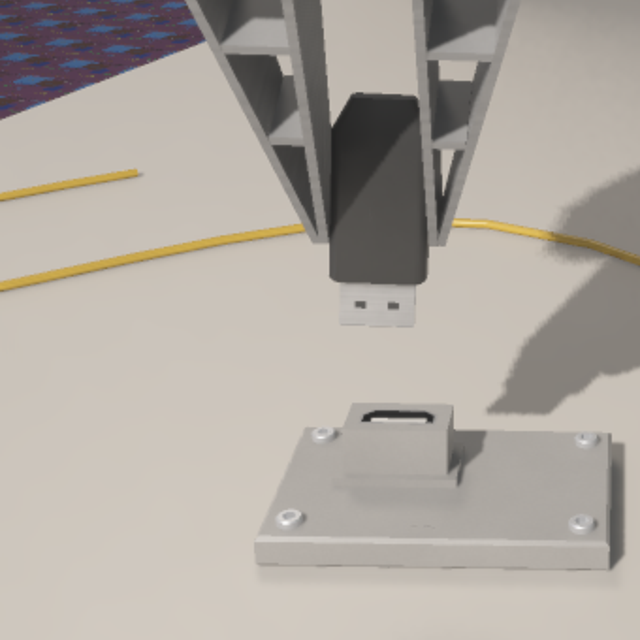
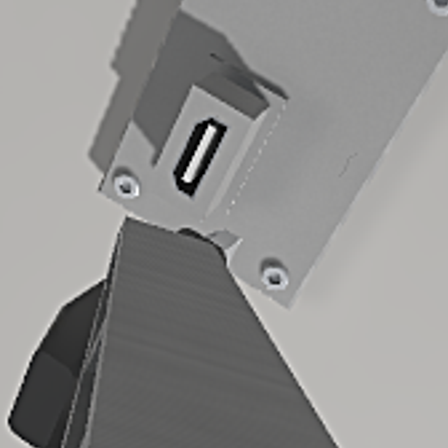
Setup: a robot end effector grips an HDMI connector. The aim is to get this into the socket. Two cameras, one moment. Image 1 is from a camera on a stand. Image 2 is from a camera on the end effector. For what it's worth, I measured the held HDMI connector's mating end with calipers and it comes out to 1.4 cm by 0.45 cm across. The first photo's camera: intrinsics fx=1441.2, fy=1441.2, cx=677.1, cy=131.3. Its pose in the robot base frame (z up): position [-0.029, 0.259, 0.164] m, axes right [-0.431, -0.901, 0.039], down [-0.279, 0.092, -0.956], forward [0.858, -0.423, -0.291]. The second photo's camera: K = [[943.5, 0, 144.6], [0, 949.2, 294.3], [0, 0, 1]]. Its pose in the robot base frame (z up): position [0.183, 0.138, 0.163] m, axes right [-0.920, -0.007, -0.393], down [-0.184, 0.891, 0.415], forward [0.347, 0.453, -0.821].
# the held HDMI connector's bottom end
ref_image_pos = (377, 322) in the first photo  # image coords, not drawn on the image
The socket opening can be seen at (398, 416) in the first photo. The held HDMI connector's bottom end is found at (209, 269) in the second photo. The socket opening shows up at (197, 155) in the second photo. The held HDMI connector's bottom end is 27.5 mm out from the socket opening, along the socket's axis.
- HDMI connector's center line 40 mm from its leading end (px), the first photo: (383, 118)
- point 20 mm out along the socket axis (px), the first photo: (397, 328)
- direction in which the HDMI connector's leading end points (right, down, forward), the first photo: [-0.06, 0.98, 0.19]
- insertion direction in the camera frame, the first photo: [-0.04, 0.96, 0.29]
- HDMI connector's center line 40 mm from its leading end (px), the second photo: (60, 385)
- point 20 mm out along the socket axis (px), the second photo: (151, 194)
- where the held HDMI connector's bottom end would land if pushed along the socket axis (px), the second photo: (263, 205)
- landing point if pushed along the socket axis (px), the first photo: (380, 450)
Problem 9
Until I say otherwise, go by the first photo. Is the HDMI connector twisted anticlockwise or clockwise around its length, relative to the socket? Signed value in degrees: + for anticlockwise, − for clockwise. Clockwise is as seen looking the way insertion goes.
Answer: 2.6
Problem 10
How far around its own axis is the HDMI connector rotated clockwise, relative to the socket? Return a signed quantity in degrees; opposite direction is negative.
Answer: -2.6
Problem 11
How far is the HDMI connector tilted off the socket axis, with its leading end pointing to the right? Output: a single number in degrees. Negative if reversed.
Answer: -2.6
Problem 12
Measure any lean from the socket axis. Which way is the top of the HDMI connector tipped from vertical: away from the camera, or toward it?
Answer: away
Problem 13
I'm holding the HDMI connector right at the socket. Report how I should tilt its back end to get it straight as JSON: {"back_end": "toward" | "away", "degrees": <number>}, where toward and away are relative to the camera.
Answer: {"back_end": "toward", "degrees": 5.4}
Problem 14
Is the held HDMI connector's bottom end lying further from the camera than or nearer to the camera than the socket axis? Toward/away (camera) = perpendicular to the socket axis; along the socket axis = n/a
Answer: nearer
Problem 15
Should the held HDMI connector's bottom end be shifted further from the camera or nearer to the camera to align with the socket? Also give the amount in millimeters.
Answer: further, 13.6 mm
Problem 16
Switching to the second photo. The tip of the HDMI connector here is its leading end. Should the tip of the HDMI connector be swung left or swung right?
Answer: It should be swung left.
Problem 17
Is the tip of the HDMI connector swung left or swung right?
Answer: It's swung right.
